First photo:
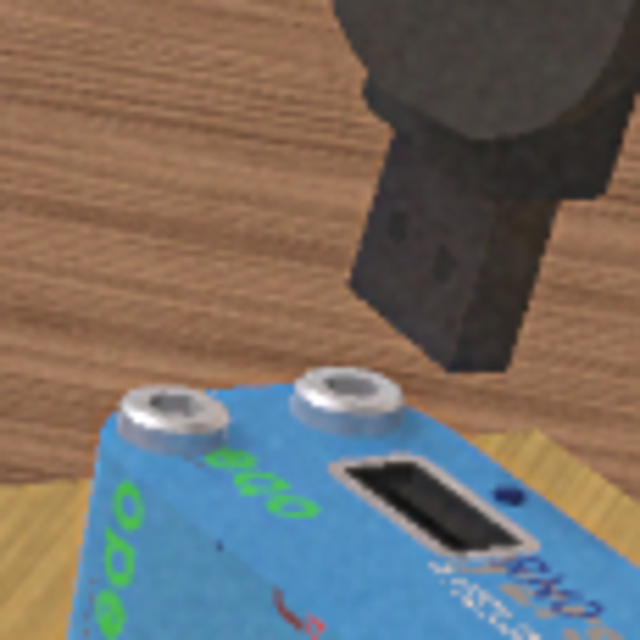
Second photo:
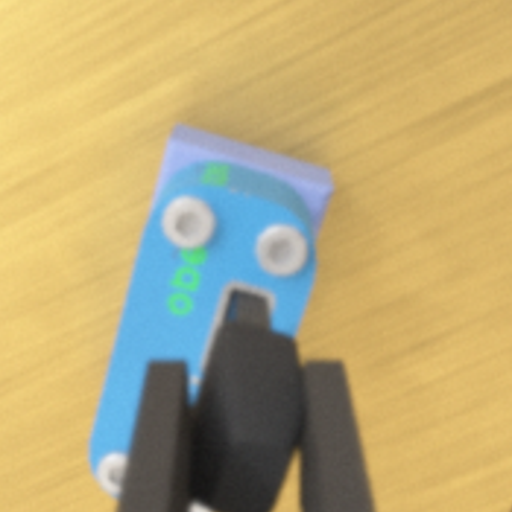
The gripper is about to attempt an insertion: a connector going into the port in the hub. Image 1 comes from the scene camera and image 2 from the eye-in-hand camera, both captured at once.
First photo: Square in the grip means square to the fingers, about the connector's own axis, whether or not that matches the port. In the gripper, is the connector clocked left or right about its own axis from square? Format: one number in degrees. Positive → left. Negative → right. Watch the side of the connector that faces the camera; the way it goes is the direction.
17

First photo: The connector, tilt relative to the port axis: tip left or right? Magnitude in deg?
Left, 6 deg

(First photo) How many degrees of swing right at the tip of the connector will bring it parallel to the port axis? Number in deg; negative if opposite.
6

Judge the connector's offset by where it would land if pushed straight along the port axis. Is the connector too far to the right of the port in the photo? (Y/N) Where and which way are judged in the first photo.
N

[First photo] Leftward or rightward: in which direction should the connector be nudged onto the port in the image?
Rightward

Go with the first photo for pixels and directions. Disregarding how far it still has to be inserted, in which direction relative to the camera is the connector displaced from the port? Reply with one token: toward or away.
away

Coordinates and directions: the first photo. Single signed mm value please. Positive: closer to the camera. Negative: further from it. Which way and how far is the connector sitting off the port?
-2.5
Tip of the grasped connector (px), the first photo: (426, 331)
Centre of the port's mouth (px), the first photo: (432, 507)
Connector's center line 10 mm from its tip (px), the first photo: (472, 180)
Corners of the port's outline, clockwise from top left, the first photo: (339, 469), (413, 460), (527, 546), (452, 554)
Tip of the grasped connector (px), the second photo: (238, 338)
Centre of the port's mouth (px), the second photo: (237, 335)
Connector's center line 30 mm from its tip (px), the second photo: (248, 461)
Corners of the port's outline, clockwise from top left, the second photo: (231, 287), (269, 298), (242, 381), (206, 371)
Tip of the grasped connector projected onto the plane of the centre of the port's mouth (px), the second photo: (241, 312)
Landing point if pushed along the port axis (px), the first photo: (397, 485)
